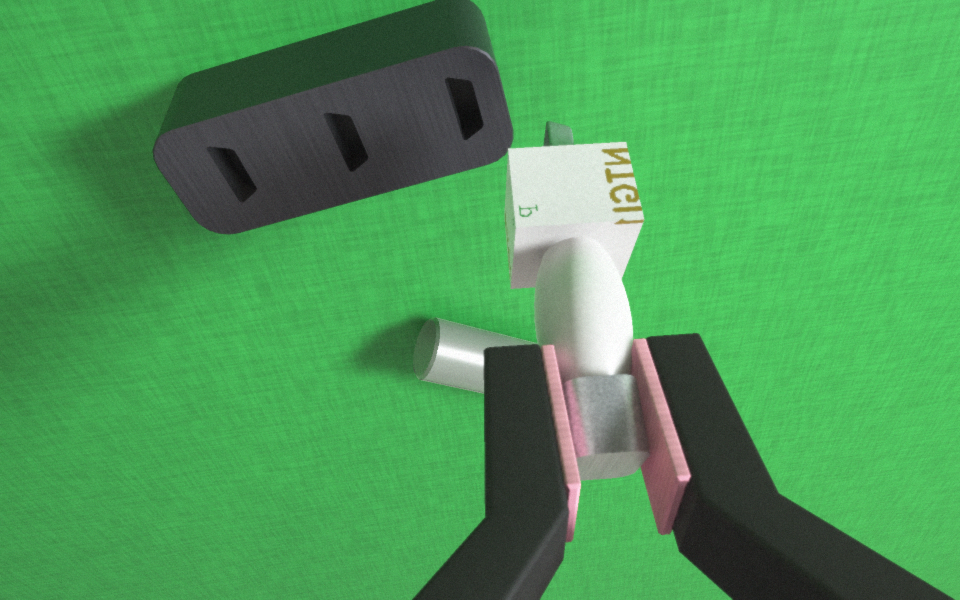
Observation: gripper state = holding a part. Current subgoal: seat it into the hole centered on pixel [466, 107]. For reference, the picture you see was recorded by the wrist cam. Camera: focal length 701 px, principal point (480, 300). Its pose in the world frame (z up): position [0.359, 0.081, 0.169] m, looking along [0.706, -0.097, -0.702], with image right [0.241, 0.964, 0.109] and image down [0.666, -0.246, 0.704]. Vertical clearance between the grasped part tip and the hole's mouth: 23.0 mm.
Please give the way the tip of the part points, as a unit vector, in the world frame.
[-0.30, 0.11, -0.95]

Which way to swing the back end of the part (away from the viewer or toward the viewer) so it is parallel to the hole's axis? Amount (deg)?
17° toward

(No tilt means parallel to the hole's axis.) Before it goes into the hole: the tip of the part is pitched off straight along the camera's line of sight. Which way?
Toward the lens

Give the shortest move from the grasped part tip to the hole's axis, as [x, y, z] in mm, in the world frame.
[-0.5, -16.3, 0.0]

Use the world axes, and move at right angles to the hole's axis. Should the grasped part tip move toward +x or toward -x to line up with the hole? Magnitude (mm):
0.5 mm -x

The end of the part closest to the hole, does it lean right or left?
It leans right.

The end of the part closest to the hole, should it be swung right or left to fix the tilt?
It should be swung left.

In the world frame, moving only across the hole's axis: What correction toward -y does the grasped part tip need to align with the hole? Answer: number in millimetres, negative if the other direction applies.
16.3

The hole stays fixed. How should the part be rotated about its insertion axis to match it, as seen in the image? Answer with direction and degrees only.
counterclockwise 12 degrees

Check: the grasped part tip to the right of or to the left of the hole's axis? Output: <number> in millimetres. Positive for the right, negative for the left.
16.3

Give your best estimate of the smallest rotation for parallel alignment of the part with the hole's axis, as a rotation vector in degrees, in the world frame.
[-6, -17, 0]

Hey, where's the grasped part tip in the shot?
(555, 145)

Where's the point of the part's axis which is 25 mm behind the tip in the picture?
(571, 252)

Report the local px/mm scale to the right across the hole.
4.4

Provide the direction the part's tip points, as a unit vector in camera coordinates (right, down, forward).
[-0.07, -0.89, 0.45]

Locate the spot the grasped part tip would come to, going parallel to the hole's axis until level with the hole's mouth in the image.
(536, 89)

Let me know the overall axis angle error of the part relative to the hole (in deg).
18
